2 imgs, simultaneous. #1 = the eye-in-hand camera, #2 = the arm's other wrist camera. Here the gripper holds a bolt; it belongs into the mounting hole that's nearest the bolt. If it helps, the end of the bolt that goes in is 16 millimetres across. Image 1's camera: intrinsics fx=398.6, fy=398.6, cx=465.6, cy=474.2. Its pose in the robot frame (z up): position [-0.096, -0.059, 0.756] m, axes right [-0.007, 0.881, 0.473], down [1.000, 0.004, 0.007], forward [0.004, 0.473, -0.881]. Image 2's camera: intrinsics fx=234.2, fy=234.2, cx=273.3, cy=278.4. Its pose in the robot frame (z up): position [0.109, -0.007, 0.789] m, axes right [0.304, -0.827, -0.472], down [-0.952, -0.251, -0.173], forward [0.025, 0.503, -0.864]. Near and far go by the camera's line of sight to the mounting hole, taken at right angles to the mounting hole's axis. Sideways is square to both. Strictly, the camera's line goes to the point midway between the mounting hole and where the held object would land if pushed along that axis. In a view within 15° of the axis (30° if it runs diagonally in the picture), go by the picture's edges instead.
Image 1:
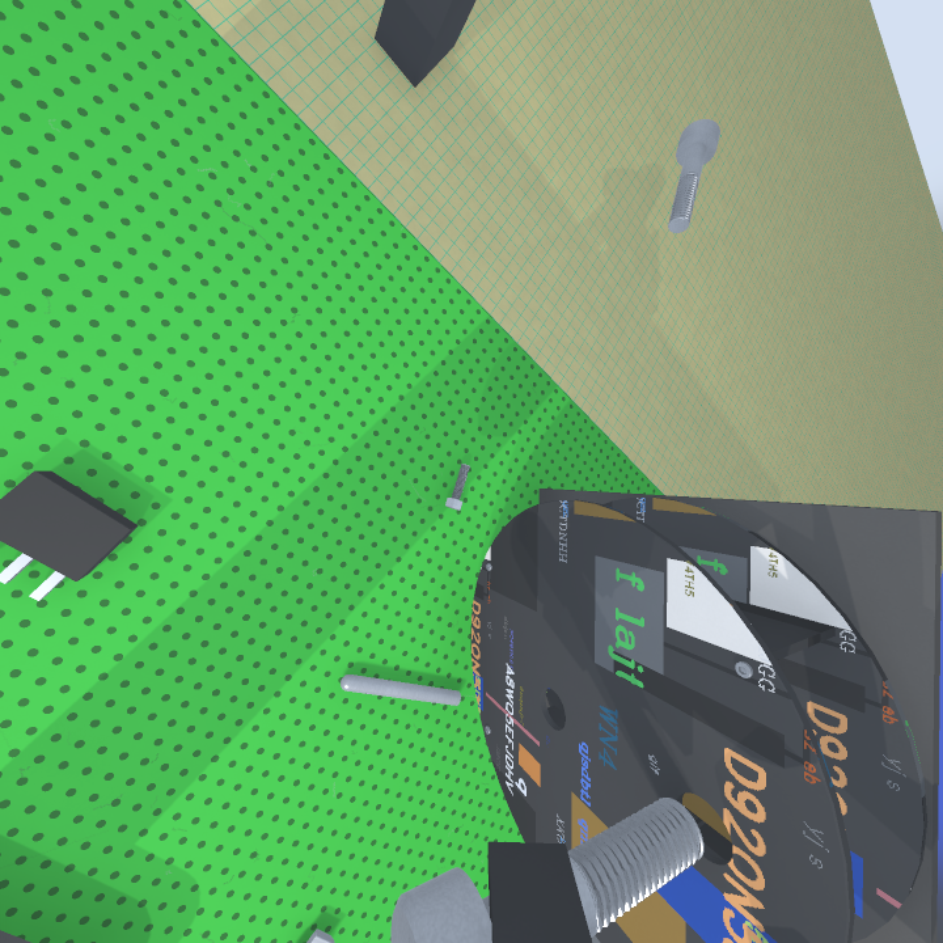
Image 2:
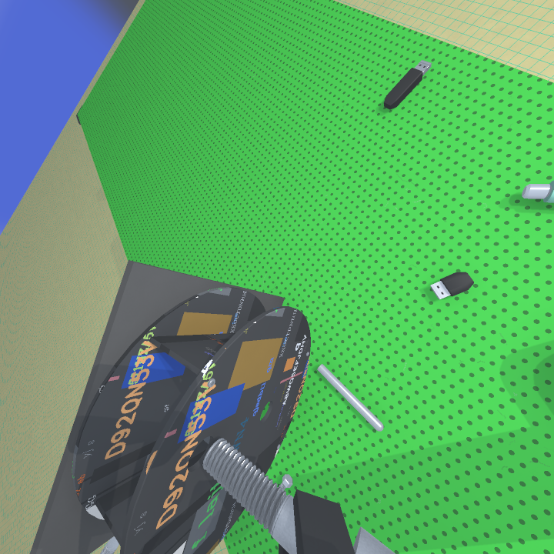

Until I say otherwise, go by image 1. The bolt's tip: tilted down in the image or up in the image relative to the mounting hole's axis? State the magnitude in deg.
down, 1°

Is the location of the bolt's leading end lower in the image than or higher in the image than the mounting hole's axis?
higher

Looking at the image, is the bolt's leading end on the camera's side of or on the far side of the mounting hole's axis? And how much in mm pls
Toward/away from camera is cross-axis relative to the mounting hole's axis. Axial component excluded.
far side, 3.5 mm

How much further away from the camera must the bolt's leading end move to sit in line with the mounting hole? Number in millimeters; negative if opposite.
-3.5

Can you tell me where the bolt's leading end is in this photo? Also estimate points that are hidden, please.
x=680, y=827

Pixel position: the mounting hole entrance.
x=702, y=827

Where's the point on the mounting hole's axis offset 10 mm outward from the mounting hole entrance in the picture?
x=682, y=841

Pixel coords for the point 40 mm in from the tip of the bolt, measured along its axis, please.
x=584, y=888

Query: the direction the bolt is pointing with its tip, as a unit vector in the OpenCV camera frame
[0.88, 0.02, 0.47]

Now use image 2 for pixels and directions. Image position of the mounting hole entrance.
x=201, y=453

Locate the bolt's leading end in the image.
x=213, y=452

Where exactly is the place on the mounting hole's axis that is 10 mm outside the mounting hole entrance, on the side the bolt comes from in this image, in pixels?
x=214, y=465

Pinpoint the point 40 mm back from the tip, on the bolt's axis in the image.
x=275, y=509

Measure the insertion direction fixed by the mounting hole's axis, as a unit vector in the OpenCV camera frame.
[-0.83, -0.25, 0.50]

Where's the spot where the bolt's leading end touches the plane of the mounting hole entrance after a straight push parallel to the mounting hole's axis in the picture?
x=207, y=447

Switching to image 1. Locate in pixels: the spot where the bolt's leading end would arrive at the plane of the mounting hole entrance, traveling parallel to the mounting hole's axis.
x=689, y=821
